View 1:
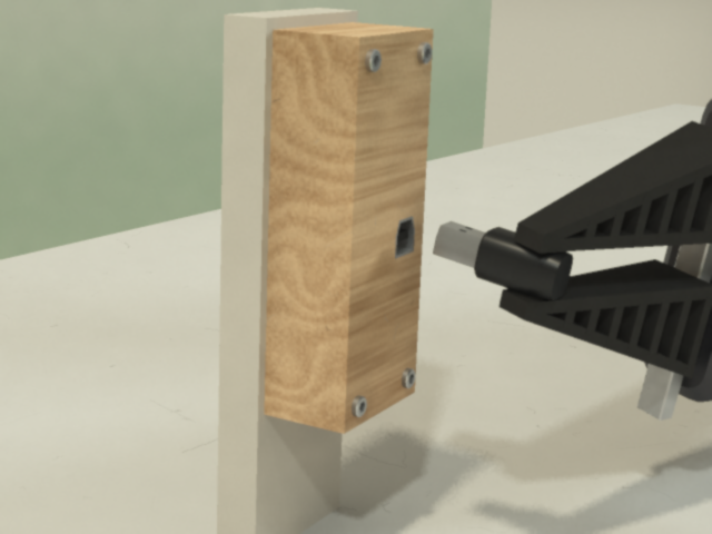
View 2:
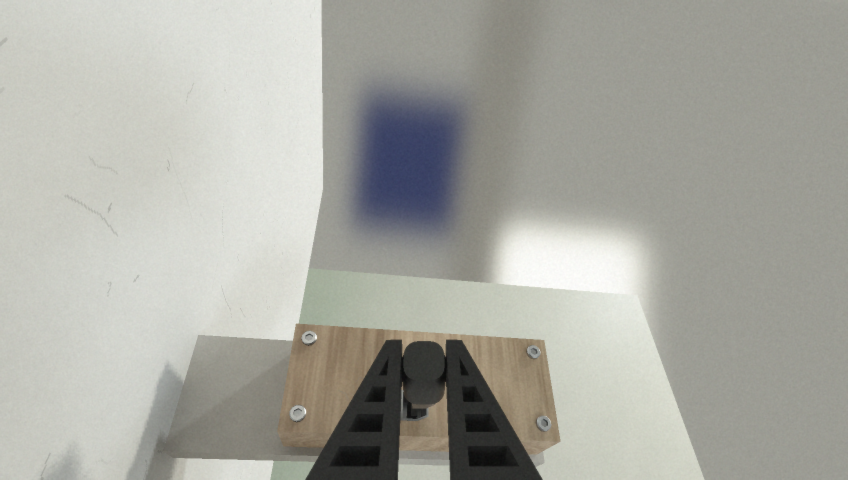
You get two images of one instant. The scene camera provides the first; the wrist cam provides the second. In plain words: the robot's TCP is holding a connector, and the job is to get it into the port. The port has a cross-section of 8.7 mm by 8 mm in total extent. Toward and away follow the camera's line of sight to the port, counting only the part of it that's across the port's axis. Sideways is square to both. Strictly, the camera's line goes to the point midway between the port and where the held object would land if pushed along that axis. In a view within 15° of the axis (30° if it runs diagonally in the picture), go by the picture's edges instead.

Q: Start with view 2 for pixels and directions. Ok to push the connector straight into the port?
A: Not yet. Swing the connector's rear end 8 deg to the right and 5 deg away from the viewer, pivoting on its tip. Shift the connector 1.2 mm to the left and 1.0 mm toward the viewer. Then slide it straight in.

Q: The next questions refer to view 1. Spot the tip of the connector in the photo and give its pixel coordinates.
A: [442, 236]

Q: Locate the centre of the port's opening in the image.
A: [405, 236]

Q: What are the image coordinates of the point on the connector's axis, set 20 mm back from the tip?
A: [516, 261]

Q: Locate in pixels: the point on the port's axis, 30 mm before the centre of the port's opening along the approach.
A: [517, 254]

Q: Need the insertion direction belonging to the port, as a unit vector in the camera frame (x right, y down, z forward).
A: [-0.87, -0.16, 0.47]

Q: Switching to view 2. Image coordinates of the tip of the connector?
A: [423, 395]

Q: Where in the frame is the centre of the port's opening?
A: [414, 405]

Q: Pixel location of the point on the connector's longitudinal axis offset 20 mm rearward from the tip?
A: [423, 375]

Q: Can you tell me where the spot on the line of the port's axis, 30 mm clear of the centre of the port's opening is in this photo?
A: [429, 376]

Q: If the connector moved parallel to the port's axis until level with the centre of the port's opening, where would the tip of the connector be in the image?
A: [419, 404]

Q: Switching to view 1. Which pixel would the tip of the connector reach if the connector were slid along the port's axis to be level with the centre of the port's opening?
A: [404, 230]

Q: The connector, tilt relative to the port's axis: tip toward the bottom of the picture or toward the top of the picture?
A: up

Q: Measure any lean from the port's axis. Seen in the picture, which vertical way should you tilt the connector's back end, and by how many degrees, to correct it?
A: Up, 9°
